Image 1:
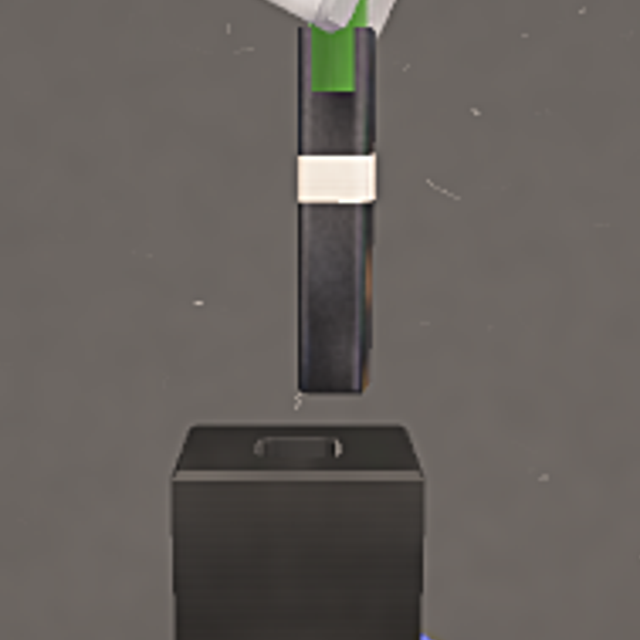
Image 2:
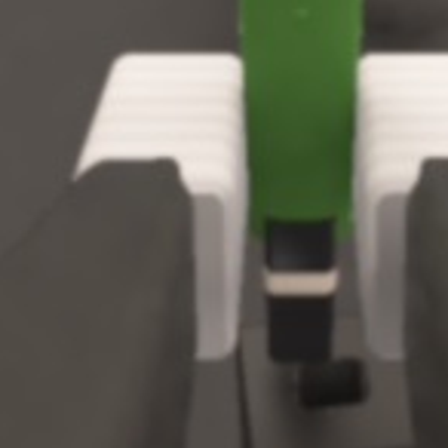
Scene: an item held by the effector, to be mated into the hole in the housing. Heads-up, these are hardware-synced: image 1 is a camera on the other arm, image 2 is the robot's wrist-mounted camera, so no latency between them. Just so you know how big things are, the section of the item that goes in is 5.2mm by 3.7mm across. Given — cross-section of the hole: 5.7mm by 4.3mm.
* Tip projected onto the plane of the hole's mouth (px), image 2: (300, 363)
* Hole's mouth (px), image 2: (332, 383)
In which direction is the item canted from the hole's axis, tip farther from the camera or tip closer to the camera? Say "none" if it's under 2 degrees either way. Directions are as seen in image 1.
none
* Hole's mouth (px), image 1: (297, 446)
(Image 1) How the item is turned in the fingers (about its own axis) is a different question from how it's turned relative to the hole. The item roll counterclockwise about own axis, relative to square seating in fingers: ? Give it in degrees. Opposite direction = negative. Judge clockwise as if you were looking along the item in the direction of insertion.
0
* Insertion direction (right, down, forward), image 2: [-0.01, 0.70, 0.71]
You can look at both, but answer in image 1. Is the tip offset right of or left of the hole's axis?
Right
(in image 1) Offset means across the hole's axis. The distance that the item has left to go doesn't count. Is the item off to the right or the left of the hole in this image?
The right
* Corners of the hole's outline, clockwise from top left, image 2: (293, 364), (363, 355), (371, 402), (299, 410)
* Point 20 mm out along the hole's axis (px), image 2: (336, 232)
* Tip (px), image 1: (335, 387)
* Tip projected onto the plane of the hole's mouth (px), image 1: (334, 439)
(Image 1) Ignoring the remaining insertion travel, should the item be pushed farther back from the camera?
No.
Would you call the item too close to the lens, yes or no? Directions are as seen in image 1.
No
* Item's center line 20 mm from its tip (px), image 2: (300, 187)
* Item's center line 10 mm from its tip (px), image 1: (336, 197)
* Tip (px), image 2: (300, 344)
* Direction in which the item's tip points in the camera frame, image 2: [-0.01, 0.70, 0.71]
